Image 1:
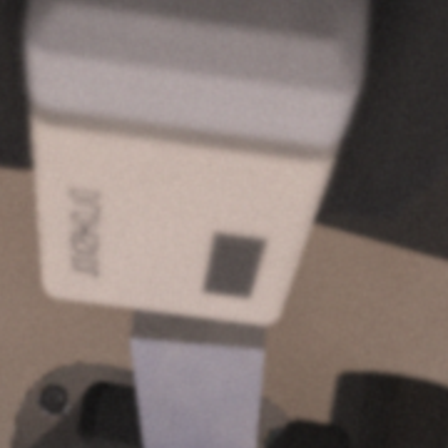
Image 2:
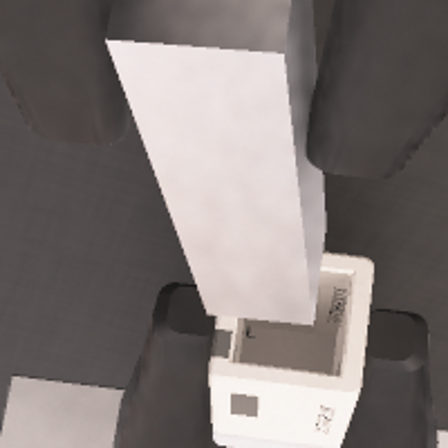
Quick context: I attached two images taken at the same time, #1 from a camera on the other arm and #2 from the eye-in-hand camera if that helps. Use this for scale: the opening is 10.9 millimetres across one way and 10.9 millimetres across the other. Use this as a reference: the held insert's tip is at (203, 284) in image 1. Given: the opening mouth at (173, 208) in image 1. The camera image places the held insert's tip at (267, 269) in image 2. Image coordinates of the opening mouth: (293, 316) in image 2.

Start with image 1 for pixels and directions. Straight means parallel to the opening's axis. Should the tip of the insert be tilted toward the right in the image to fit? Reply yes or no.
yes
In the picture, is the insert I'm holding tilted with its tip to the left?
Yes
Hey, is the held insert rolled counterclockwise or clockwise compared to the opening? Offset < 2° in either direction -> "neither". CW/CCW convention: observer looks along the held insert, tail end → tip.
neither
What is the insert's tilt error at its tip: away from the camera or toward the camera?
The tip is off by 2° away from the camera.
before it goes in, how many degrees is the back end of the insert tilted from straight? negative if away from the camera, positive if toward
+2°
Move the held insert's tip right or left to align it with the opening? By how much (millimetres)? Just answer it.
left, 2.9 mm
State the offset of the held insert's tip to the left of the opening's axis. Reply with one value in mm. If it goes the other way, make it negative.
-2.9
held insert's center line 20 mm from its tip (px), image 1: (204, 393)
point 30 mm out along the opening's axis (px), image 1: (151, 374)
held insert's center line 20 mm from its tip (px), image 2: (248, 174)
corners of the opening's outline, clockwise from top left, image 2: (246, 259), (352, 273), (341, 374), (231, 360)
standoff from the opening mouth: 10.8 mm
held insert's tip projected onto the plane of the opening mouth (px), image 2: (264, 312)
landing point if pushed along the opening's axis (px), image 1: (217, 213)
